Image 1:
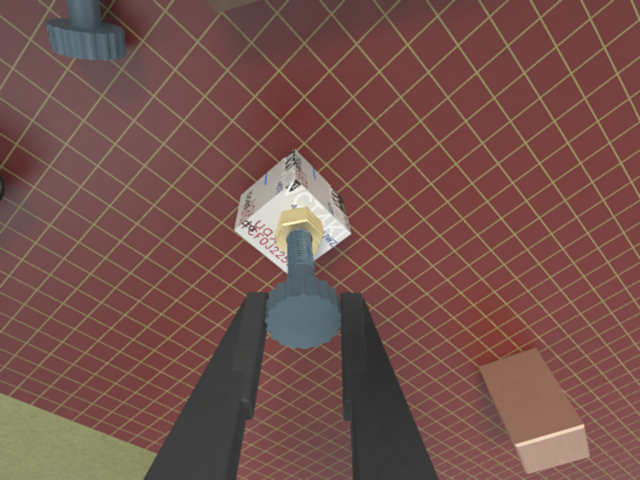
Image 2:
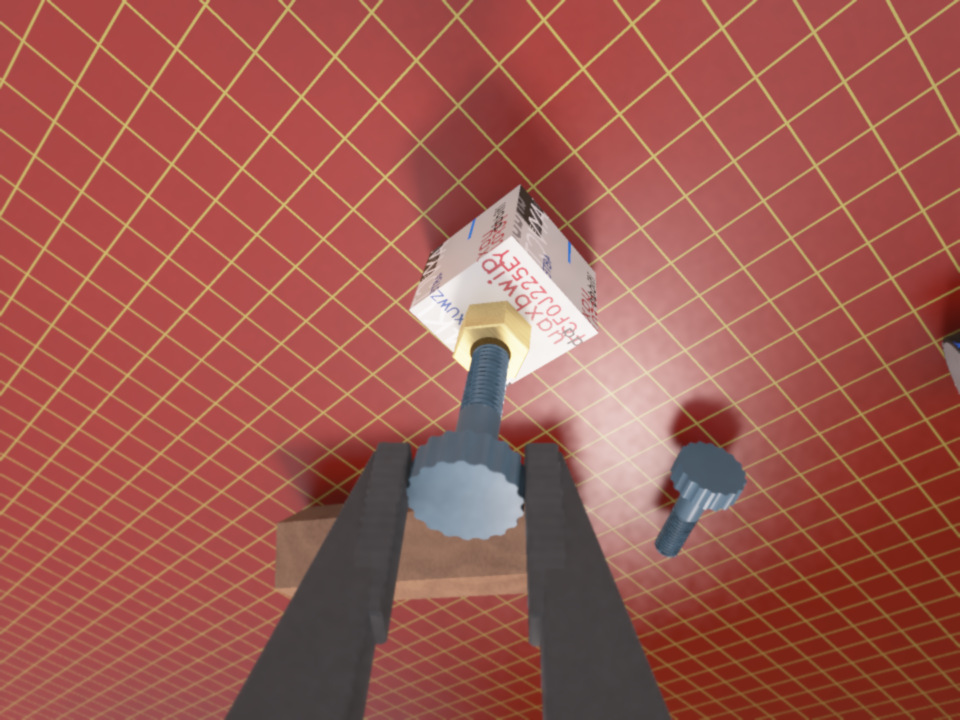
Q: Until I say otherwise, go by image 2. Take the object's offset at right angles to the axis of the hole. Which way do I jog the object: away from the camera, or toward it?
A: toward
